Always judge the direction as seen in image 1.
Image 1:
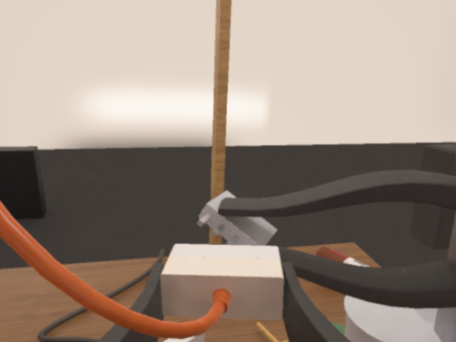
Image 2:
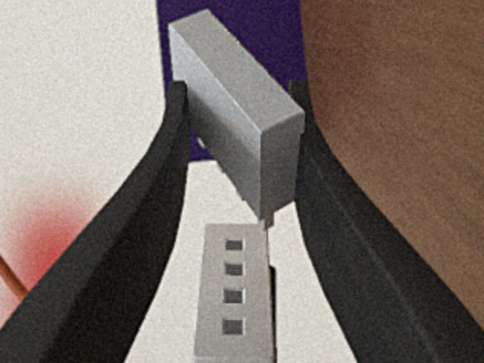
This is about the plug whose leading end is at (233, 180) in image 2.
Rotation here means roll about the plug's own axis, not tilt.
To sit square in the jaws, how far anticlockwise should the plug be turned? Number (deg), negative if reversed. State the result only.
32
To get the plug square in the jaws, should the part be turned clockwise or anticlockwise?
Anticlockwise
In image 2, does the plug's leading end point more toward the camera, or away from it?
Away
